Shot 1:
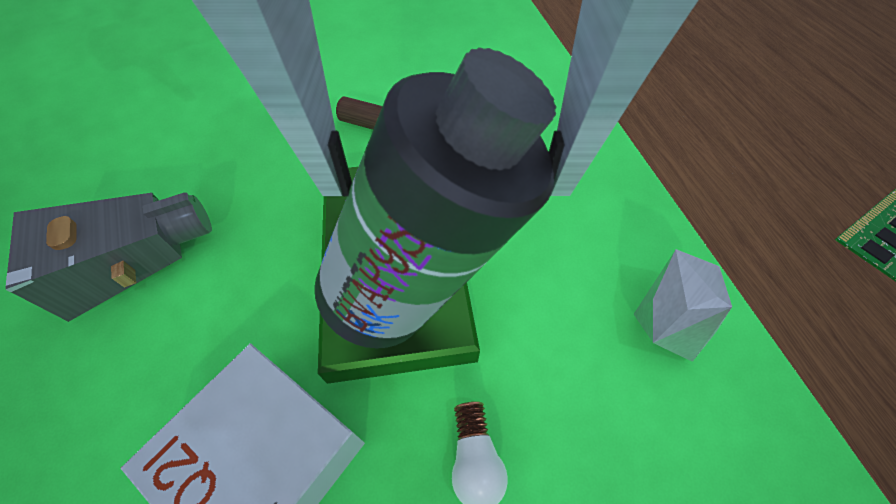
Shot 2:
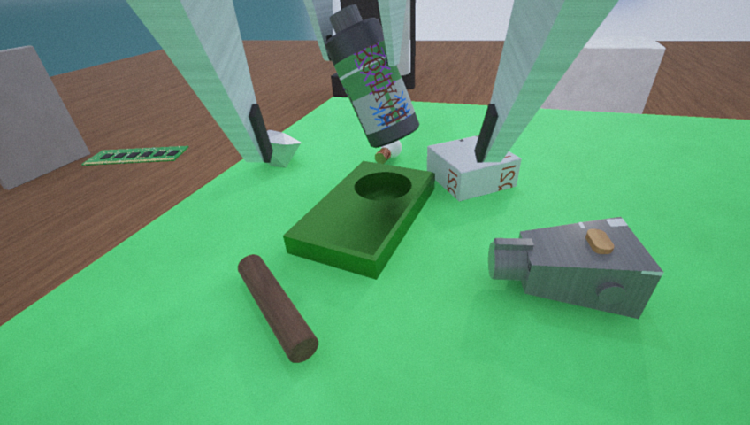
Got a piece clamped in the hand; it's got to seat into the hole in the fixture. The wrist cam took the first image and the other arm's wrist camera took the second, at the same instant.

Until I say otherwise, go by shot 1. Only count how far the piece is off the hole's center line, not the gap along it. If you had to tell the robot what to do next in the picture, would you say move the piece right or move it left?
I'd say move it right.
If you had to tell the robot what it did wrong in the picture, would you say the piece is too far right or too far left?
I'd say it's too far left.
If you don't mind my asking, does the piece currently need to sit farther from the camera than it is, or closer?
farther
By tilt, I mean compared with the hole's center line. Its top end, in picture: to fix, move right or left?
left
